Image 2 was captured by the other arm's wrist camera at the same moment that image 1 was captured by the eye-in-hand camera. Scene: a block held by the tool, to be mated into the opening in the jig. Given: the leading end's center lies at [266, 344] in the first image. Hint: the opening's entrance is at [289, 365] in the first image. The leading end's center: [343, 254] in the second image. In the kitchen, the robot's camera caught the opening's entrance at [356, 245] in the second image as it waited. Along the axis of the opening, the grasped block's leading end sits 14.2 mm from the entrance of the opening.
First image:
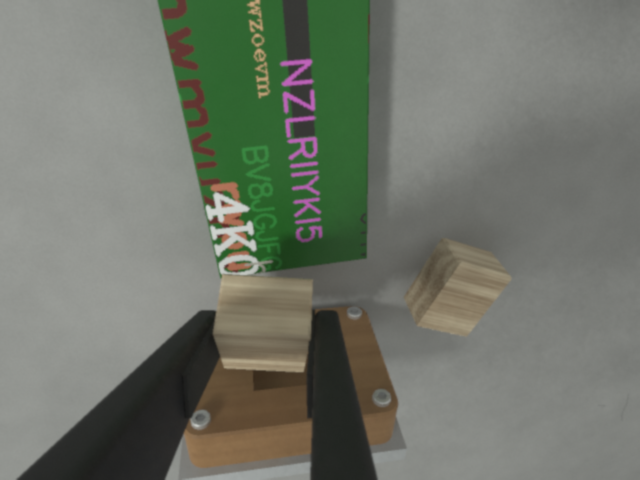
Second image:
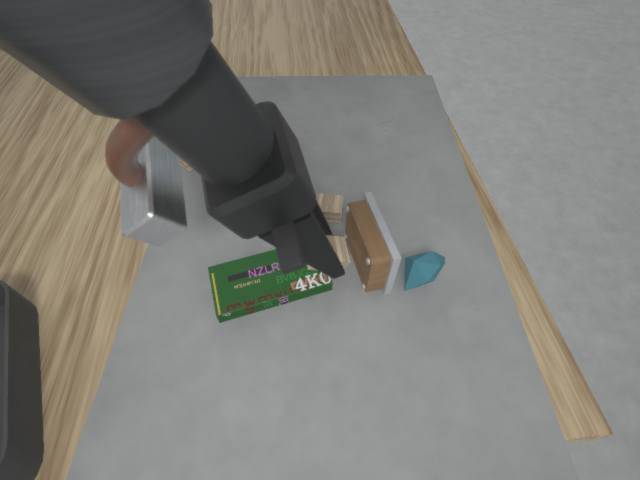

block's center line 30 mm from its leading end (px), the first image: [265, 307]
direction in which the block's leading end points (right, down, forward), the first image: [-0.09, 0.52, 0.85]
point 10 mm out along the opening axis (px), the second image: [345, 248]
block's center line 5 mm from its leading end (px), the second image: [338, 253]
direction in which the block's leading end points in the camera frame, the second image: [0.88, 0.08, 0.46]
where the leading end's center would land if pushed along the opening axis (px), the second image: [359, 250]
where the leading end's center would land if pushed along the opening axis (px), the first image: [268, 374]
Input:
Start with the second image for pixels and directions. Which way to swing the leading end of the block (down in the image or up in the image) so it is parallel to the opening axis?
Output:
up
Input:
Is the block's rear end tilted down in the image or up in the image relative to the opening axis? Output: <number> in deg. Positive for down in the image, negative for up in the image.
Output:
-13
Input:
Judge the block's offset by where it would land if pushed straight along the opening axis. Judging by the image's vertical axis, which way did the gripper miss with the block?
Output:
Down
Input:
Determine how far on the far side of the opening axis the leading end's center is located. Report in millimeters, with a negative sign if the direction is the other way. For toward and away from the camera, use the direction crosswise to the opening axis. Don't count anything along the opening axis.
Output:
-6.3
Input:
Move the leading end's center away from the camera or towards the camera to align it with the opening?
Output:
away
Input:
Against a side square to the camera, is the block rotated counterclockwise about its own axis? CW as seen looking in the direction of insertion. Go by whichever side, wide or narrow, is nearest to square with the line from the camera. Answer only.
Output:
yes
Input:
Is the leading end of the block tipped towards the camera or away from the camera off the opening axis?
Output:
away
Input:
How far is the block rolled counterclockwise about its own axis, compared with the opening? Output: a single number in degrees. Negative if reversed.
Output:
-9
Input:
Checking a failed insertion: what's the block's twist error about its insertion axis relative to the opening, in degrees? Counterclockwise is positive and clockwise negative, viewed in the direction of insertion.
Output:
-9°
